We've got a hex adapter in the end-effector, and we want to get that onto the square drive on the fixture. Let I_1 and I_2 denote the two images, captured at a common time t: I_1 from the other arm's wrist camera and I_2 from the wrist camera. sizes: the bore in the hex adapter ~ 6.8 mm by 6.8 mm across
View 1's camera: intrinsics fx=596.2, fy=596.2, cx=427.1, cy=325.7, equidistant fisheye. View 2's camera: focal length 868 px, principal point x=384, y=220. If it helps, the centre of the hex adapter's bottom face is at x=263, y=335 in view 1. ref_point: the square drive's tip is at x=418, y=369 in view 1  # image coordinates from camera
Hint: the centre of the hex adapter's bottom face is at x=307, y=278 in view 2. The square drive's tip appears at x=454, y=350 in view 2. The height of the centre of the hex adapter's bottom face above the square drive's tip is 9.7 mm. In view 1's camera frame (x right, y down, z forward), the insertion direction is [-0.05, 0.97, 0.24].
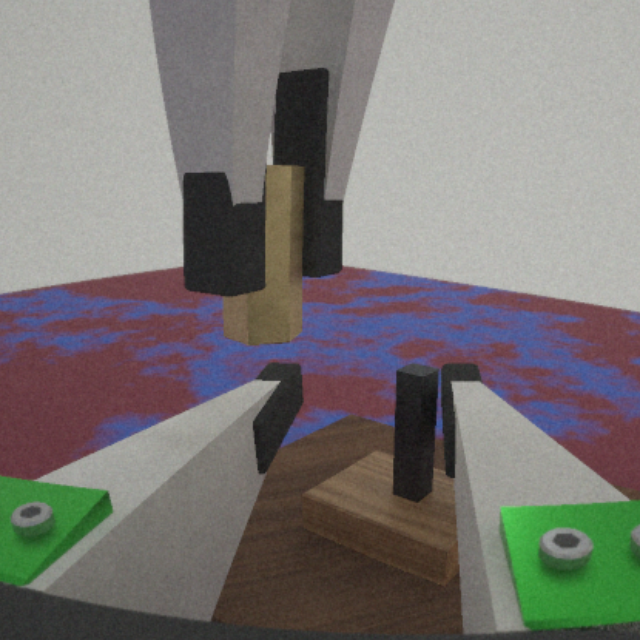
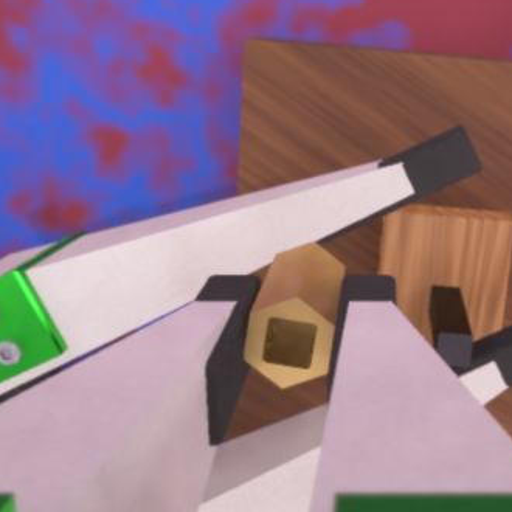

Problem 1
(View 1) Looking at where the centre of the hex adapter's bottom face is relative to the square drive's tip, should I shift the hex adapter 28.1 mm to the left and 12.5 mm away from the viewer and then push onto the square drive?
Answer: Not yet. That move goes the wrong way. Twist the hex adapter 5° anticlockwise, as seen from its back end. Move the hex adapter 28.1 mm to the right and 12.5 mm away from the viewer. Then slide it straight on.
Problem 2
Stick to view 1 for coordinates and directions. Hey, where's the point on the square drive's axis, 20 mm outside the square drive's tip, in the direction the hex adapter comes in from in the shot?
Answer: x=422, y=267
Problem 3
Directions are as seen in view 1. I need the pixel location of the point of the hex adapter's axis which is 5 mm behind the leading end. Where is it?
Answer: x=262, y=306
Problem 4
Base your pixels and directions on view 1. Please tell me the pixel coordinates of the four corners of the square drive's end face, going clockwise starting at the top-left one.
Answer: x=395, y=370, x=412, y=362, x=440, y=368, x=423, y=377
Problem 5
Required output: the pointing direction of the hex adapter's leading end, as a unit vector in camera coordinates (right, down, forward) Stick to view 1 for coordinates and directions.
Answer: [-0.05, 0.97, 0.24]
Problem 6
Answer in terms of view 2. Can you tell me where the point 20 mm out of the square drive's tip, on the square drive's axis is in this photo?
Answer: x=464, y=398
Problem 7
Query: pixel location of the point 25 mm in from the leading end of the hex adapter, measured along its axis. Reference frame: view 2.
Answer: x=292, y=334
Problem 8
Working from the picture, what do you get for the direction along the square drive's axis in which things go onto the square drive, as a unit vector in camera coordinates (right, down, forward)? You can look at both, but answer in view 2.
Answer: [0.00, -0.25, 0.97]
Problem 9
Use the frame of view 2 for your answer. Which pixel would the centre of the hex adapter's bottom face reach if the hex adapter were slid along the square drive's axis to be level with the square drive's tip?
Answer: x=312, y=261
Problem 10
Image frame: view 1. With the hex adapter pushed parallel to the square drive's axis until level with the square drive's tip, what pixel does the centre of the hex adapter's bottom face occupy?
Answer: x=265, y=389
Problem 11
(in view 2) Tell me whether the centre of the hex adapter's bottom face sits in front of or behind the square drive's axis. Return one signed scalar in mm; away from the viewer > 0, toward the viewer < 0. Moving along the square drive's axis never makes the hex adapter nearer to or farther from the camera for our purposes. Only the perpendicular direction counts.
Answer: -16.9
